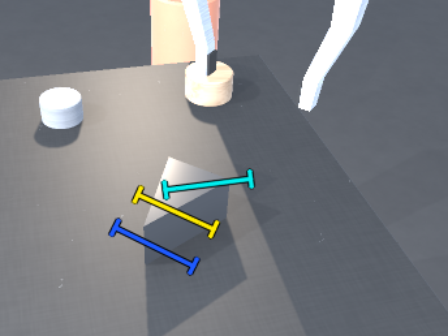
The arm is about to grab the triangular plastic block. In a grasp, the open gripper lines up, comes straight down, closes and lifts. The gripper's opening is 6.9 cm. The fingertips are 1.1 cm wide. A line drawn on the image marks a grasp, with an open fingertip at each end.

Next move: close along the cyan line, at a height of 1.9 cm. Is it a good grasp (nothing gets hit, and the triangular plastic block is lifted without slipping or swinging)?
No.
